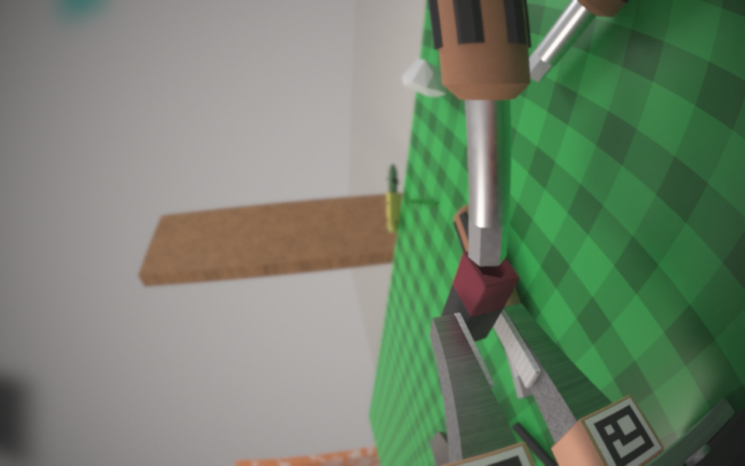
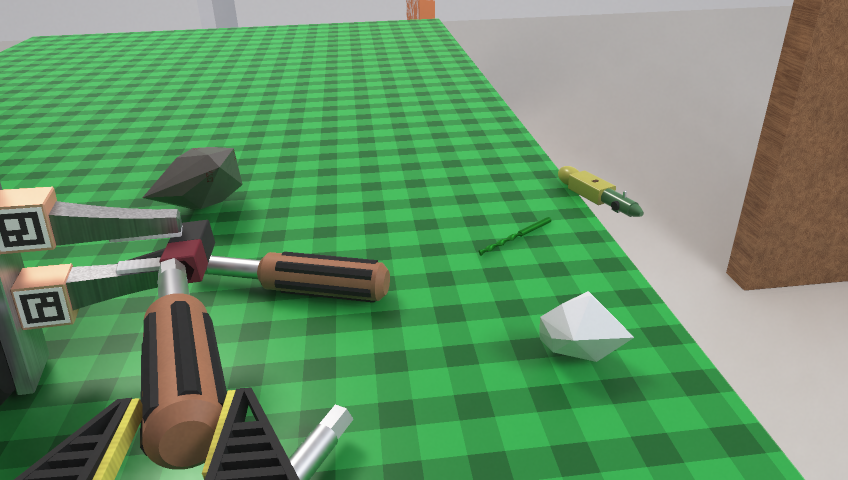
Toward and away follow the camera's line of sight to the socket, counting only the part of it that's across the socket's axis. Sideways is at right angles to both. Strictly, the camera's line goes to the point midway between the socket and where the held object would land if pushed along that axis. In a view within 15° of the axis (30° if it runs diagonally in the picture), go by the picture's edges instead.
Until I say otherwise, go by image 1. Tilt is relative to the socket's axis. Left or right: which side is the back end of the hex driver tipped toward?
Left
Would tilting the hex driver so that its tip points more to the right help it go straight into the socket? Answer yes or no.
no
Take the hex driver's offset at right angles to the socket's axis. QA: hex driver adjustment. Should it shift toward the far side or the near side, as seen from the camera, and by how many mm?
Far side, 3.4 mm
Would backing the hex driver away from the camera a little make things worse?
No
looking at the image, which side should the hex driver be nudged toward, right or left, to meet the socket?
right
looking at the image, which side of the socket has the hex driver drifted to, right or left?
left
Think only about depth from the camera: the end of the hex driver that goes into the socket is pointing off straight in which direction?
Toward the camera
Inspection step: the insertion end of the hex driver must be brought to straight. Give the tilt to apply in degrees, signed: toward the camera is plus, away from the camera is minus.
-7.2°
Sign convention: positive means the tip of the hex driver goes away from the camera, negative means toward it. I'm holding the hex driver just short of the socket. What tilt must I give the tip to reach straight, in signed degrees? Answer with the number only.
7.2
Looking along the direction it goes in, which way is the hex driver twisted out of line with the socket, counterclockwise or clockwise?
It's twisted 3.6° counterclockwise out of line.
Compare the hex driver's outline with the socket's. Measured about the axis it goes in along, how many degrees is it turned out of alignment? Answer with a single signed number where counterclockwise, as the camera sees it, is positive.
+3.6 degrees
